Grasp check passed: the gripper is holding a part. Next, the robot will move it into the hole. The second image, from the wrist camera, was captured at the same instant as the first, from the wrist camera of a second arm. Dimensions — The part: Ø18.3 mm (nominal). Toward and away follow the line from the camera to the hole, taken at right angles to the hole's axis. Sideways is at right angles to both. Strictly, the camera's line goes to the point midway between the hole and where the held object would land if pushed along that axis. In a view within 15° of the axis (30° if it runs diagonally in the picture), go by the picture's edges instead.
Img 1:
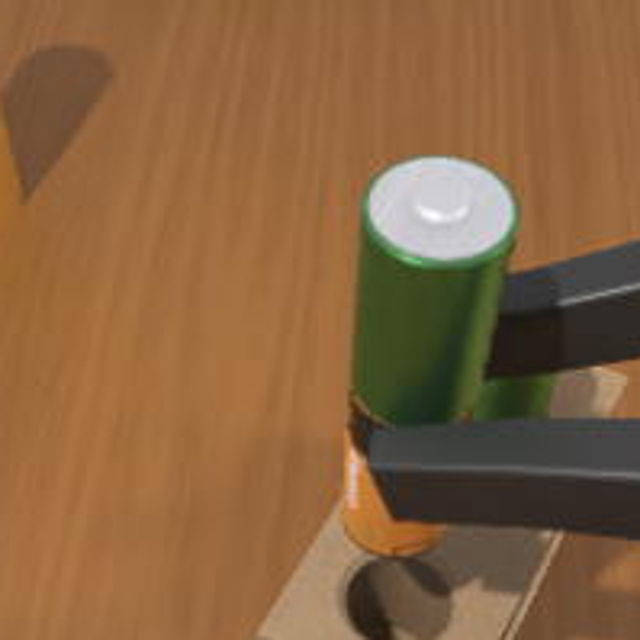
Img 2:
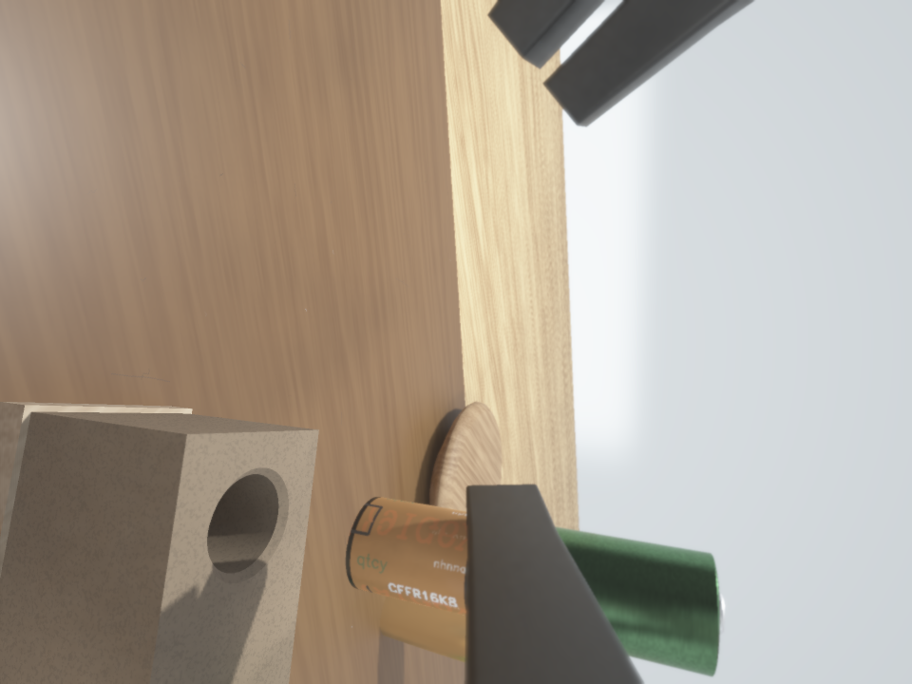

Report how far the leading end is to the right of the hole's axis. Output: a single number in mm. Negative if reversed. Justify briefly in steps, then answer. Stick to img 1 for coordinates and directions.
Leading end at x=394, y=514, hole at x=400, y=597
Gap along the axis ≈ 27.8 mm
Pushed straight in, it lands at x=382, y=590
Its miss has a component of 18.9 px to the left
Scale that way ≈ 5.12 px/mm
Offset = 18.9 / 5.12 = 3.7 mm
=> -3.7
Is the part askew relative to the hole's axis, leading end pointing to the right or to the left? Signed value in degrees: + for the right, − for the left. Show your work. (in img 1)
Leading end at x=394, y=514
50 mm back along its center line: x=426, y=302
If it were straight, that would be at x=429, y=302
The difference has a component of 2.5 px to the left
At about 7.88 px/mm, that's 2.5 / 7.88 = 0.3 mm
Its rear end leans asin(0.3 / 50) = 0° that way
=> 0
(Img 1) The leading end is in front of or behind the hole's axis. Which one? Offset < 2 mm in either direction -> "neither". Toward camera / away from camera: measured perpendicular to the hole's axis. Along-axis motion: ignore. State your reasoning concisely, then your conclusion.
Img 1: leading end at x=394, y=514, hole at x=400, y=597
Img 2: leading end at x=368, y=541, hole at x=251, y=523
Let g be the gap along the axis, d the offset away from img 1's camera, and s the offset to the right in img 1
s ≈ -3.7 mm
In img 1 it looks 13.8 mm out along the axis: 0.47 g + 0.88 d + 0.02 s = 13.8
In img 2 it looks 23.6 mm out along the axis: 0.77 g + 0.37 d - 0.52 s = 23.6
Solving: g = 27.7 mm, d = 1.0 mm
=> neither
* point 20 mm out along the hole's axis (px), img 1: x=410, y=545
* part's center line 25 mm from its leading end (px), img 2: x=481, y=564
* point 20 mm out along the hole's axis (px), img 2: x=326, y=540
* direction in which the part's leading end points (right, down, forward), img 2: [-0.93, -0.04, 0.36]
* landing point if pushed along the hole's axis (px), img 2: x=263, y=519
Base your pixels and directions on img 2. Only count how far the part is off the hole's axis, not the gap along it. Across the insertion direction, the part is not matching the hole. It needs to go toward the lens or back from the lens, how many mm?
Toward the lens, 3.5 mm.
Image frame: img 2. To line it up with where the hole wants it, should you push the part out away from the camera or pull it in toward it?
Pull in
